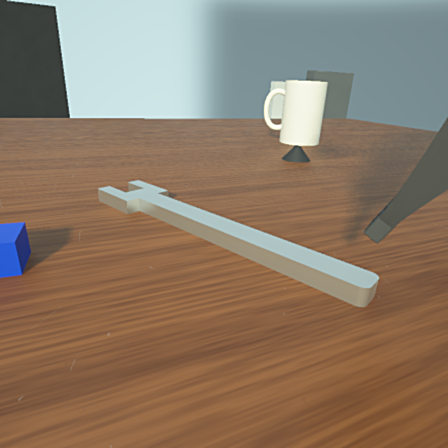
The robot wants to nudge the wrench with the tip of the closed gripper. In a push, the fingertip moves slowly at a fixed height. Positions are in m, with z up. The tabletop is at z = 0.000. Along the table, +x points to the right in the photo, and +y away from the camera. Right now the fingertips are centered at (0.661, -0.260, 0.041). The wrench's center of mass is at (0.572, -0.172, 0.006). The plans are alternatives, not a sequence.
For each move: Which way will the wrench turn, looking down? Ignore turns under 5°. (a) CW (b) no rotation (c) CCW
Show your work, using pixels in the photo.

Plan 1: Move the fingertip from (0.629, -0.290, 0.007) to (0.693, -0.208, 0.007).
Center of mass: (199, 222)
Path: (310, 330) to (377, 249)
Looking along the push, its line passes 0.117 m right of the center of mass.
Pushing on the right turns it counterclockwise.
Answer: c

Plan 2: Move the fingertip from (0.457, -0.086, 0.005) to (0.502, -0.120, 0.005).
Center of mass: (199, 222)
Path: (87, 184) to (124, 197)
Looking along the push, its line passes 0.001 m right of the center of mass.
That leaves almost no lever to turn it.
Answer: b
